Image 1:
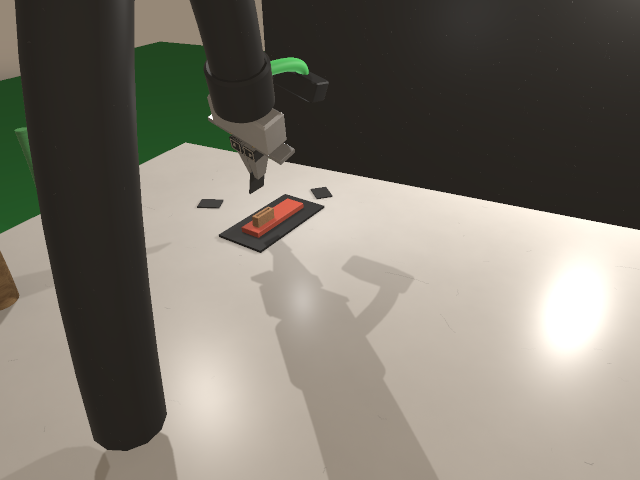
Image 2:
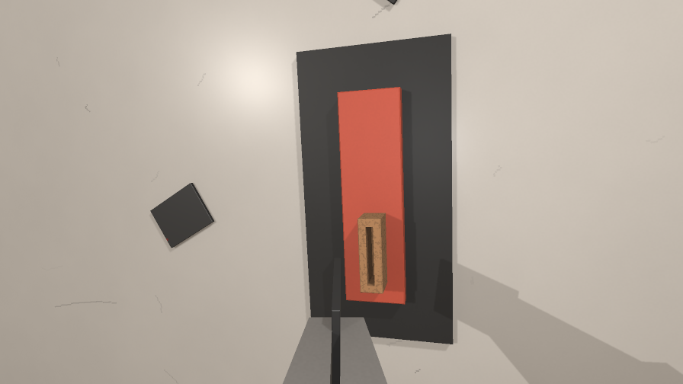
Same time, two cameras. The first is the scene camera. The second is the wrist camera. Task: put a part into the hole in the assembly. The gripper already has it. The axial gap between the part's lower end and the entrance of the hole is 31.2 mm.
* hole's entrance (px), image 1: (262, 212)
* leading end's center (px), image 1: (256, 189)
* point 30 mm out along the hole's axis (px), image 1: (261, 190)
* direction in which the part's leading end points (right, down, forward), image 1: [-0.14, 0.70, 0.70]
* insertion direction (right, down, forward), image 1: [0.01, 0.85, 0.53]
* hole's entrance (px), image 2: (370, 256)
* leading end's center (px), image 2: (337, 291)
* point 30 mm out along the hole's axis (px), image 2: (353, 283)
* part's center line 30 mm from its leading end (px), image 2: (336, 348)
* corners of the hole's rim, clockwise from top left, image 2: (365, 227), (372, 227), (374, 286), (367, 285)
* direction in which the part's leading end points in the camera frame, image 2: [0.00, -0.22, 0.98]
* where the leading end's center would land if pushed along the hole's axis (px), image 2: (357, 262)
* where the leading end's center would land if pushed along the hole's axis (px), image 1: (258, 211)

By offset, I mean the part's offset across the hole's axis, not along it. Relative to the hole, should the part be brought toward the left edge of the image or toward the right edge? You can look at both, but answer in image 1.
It should be brought toward the right edge.

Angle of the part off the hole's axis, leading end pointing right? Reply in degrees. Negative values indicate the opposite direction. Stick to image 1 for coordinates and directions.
-7

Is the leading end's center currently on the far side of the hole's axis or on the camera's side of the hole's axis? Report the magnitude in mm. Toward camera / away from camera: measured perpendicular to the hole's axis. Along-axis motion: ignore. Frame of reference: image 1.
far side, 1.8 mm

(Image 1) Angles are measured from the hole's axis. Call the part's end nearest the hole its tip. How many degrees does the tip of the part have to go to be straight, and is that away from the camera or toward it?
14°, toward the camera

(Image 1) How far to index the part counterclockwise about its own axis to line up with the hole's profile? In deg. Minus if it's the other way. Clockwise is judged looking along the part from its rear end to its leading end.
3

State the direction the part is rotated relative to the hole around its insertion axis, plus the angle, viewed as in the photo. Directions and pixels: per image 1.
clockwise, 3°

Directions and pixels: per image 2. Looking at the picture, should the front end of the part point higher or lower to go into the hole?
lower

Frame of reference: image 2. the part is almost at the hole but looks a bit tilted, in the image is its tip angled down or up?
its tip is angled up.
